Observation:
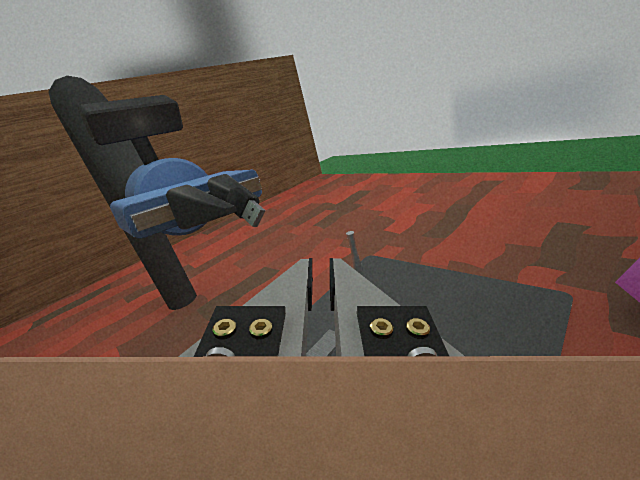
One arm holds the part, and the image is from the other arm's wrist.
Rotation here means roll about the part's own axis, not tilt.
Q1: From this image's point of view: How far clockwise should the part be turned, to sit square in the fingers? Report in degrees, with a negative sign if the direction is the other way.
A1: -29.2
